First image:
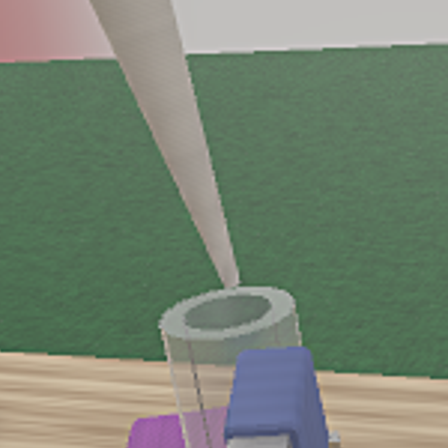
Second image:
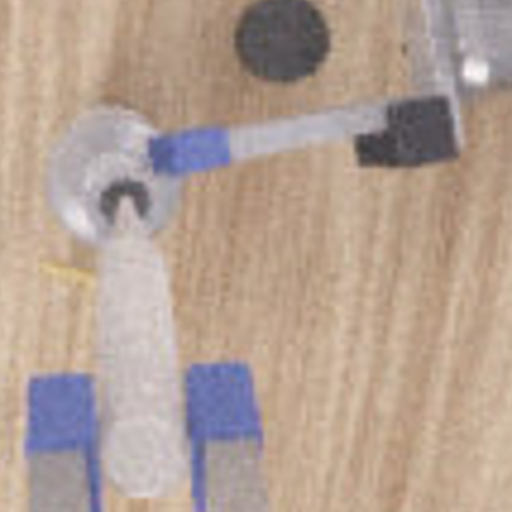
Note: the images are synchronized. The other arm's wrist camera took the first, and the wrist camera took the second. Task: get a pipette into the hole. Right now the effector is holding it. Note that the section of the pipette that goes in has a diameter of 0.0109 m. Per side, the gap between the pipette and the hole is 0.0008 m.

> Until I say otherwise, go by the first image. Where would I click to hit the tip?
(232, 285)
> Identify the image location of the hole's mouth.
(227, 311)
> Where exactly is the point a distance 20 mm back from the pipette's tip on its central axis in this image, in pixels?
(183, 146)
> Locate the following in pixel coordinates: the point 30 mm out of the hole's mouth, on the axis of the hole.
(187, 99)
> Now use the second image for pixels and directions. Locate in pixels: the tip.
(125, 199)
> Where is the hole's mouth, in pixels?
(124, 203)
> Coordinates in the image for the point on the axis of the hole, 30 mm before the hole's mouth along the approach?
(132, 220)
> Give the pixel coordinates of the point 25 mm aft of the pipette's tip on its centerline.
(128, 233)
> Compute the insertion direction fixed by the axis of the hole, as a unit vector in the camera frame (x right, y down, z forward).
[0.02, -0.28, 0.96]
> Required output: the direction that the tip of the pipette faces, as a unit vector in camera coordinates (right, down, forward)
[0.05, -0.45, 0.89]
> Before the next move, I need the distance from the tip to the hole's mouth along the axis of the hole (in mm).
3.9 mm
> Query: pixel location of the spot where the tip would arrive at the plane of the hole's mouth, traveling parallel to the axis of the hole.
(124, 197)
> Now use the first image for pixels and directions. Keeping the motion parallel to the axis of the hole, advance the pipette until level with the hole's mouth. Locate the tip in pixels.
(237, 311)
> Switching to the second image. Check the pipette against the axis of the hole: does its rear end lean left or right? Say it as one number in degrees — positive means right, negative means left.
-2
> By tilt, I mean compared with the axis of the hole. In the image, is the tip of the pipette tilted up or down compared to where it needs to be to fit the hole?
up
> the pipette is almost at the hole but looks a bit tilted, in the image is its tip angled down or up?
its tip is angled up.
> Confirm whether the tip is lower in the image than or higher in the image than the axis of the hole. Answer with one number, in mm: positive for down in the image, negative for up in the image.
-1.5
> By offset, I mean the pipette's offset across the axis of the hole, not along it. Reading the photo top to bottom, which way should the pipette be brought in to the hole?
Toward the bottom
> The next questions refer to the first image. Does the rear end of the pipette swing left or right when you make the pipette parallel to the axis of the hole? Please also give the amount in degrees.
Right, 9°
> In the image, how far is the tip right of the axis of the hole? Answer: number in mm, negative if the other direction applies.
1.4
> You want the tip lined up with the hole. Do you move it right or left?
Left
